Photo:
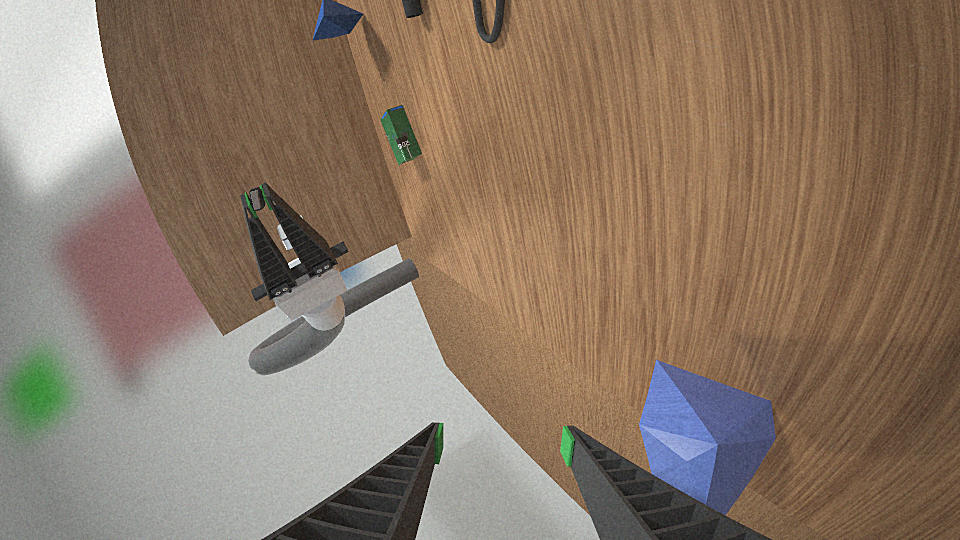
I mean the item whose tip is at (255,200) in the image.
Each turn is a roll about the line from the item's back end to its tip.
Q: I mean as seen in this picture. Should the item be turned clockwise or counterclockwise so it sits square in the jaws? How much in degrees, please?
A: Counterclockwise, 10.1°
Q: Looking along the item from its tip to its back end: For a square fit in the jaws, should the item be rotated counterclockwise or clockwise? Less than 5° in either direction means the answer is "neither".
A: Counterclockwise
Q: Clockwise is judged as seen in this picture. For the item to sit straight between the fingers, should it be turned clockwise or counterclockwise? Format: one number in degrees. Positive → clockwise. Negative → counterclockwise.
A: -10.1
